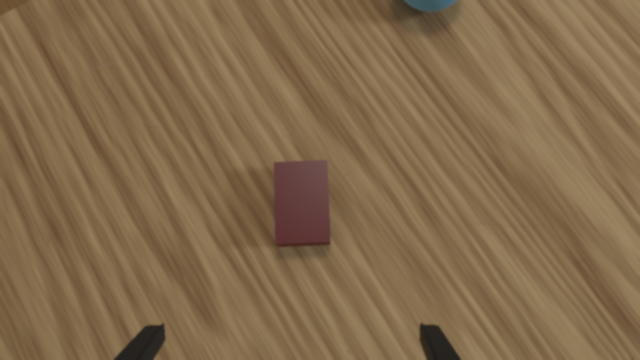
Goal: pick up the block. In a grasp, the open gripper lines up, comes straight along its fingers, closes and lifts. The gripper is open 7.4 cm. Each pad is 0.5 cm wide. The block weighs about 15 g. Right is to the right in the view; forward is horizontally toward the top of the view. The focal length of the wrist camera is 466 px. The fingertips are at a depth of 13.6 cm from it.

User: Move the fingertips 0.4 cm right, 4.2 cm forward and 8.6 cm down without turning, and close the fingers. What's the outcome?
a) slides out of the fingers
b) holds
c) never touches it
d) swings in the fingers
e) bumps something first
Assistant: b

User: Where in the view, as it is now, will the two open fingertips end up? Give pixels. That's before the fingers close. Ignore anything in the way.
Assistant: (237, 225) and (388, 225)

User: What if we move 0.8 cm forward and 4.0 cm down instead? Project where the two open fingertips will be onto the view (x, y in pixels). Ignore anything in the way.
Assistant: (202, 300) and (397, 300)
